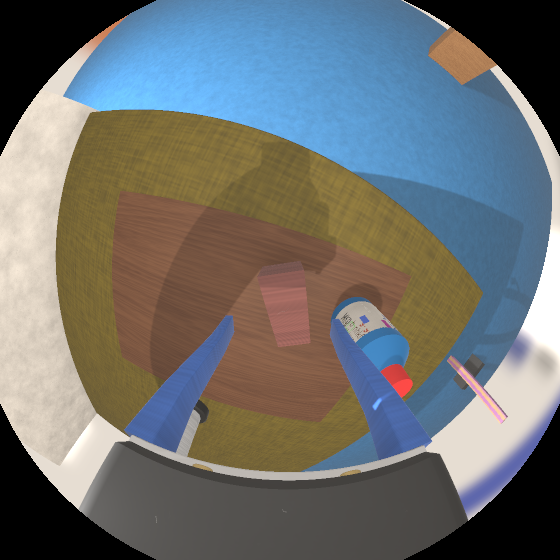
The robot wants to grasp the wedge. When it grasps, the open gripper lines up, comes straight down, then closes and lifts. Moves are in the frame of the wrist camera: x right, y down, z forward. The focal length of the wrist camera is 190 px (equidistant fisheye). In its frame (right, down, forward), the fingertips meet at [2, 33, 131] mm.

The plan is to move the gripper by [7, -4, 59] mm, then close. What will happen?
The fingers miss it, and close on air.

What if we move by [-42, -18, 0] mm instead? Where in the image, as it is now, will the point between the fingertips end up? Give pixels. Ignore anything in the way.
[223, 300]

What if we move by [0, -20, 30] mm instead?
[281, 294]

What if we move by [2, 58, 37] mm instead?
[283, 374]

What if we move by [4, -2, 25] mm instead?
[286, 317]

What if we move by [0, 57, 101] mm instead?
[281, 350]

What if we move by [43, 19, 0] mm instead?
[339, 349]

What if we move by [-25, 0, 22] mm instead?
[251, 320]

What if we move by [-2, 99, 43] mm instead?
[279, 403]
